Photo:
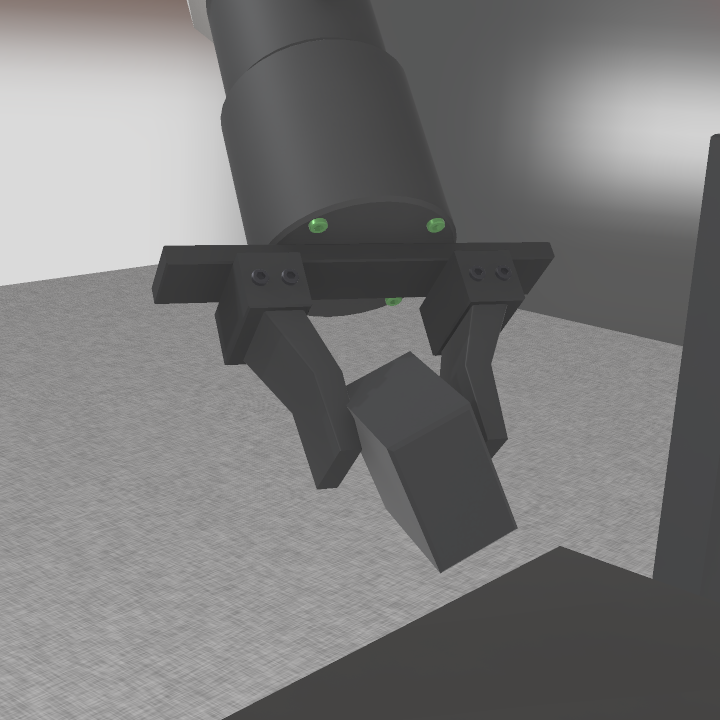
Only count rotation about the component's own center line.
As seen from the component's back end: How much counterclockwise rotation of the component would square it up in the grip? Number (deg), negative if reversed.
27
